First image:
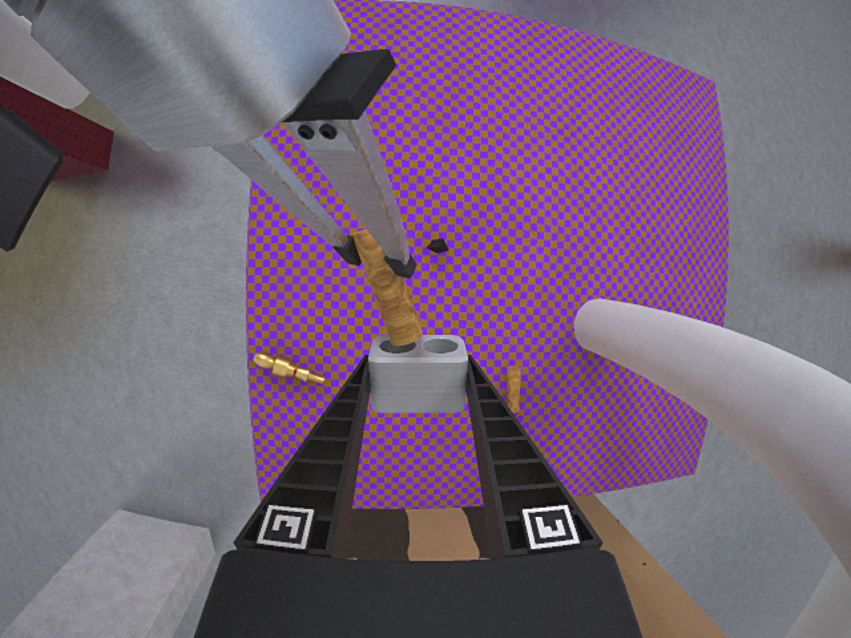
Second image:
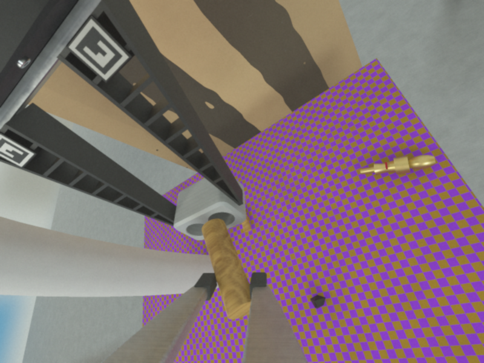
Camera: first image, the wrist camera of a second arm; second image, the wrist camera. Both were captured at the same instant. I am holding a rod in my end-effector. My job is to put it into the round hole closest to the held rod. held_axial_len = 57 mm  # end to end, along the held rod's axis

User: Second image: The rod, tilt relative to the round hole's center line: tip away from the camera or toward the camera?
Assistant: Away
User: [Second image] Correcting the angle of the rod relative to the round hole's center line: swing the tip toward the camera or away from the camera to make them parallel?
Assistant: Toward
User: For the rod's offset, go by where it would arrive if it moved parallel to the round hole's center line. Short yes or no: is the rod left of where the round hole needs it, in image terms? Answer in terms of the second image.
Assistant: Yes
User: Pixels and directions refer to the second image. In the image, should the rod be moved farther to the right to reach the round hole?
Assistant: Yes
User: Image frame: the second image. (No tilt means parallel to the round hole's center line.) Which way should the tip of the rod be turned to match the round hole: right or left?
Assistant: Right
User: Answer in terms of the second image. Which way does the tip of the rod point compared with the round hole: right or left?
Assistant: Left
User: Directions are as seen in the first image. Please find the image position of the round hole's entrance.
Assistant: [397, 345]
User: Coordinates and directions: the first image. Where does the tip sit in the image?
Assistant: [407, 338]
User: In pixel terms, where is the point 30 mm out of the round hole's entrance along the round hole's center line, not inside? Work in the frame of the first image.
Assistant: [396, 288]
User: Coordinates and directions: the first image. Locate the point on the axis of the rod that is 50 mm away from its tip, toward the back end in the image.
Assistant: [373, 242]
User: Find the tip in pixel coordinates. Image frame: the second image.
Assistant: [213, 227]
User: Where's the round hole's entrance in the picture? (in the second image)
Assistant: [221, 219]
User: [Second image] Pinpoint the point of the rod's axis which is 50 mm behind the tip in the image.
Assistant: [238, 297]
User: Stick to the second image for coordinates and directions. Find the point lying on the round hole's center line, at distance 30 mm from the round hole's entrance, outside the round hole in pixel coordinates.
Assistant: [222, 261]
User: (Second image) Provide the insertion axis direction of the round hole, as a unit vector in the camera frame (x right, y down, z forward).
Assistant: [-0.06, -0.75, 0.66]
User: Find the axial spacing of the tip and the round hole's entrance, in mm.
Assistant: 4.9 mm
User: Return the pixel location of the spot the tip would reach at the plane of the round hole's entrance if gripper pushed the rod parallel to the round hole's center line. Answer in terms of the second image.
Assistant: [213, 221]
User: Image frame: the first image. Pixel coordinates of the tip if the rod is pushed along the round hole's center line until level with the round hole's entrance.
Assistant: [407, 347]
